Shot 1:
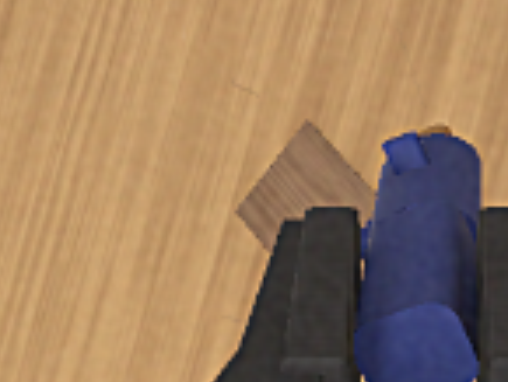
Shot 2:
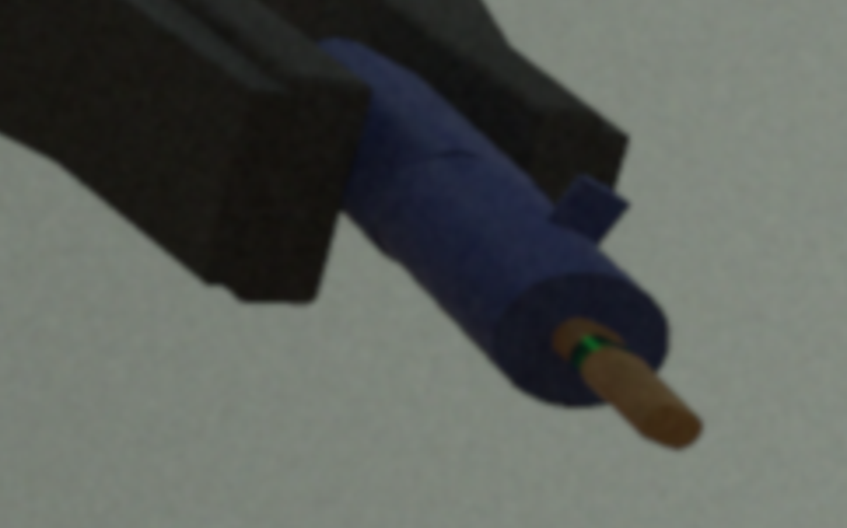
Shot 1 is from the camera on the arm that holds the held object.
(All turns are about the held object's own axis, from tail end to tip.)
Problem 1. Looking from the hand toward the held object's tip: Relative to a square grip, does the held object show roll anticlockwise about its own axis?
Yes
